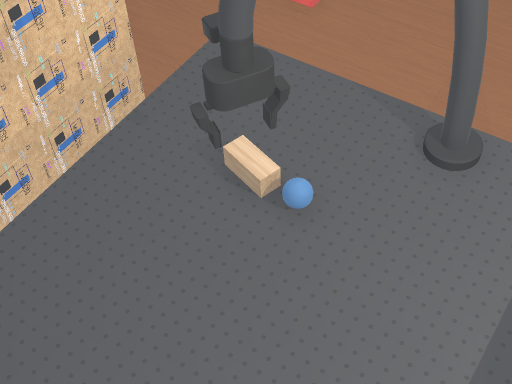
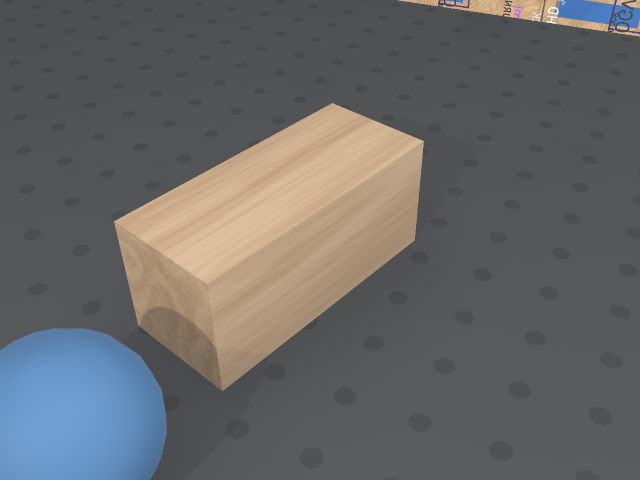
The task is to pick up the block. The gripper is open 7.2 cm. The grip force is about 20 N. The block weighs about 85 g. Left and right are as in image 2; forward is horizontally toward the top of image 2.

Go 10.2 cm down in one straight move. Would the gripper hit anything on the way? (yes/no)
yes
